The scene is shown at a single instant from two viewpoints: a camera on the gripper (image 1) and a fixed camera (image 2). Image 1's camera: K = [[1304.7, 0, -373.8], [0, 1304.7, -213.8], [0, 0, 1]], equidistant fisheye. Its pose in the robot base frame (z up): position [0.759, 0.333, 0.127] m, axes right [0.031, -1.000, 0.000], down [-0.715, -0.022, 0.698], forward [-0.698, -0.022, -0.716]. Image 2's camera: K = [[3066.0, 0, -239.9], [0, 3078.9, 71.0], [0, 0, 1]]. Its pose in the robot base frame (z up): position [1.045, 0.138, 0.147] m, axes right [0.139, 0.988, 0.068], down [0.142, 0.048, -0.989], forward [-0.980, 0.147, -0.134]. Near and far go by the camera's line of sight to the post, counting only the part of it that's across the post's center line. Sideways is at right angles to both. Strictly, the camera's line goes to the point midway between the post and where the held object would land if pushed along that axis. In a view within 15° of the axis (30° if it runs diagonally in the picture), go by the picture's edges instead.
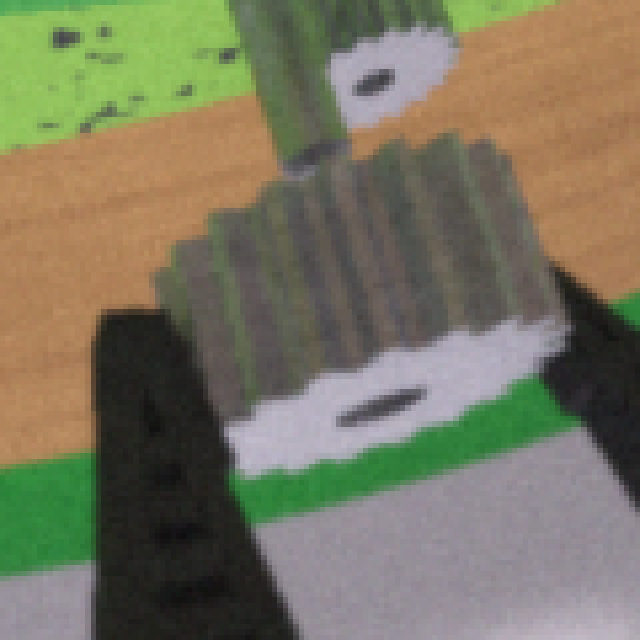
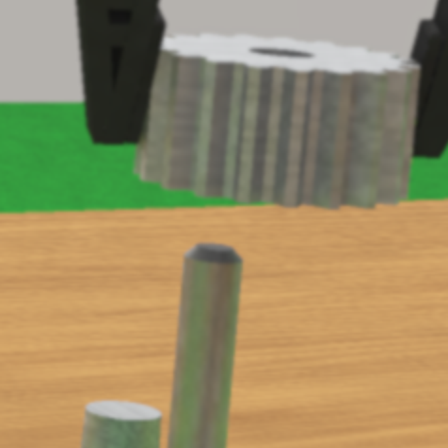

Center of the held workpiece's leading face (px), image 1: [333, 235]
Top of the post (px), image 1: [321, 172]
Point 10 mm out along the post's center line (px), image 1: [348, 260]
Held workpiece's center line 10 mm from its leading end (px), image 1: [361, 332]
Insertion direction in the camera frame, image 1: [0.00, -0.70, 0.72]
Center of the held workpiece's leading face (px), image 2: [269, 183]
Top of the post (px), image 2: [214, 246]
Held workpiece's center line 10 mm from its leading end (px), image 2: [276, 108]
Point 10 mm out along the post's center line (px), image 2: [221, 172]
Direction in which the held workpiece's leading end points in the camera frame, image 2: [-0.07, 0.99, 0.13]
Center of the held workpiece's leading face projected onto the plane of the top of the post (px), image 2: [263, 257]
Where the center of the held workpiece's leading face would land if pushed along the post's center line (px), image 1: [306, 145]
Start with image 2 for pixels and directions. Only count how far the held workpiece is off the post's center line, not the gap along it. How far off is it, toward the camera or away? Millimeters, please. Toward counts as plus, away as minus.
+4.2 mm
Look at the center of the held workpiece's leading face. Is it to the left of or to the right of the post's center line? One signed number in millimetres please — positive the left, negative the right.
-6.5
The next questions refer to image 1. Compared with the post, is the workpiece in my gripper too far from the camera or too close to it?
It's too close to the camera.
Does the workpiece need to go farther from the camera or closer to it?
Farther from the camera, by 7.7 mm.
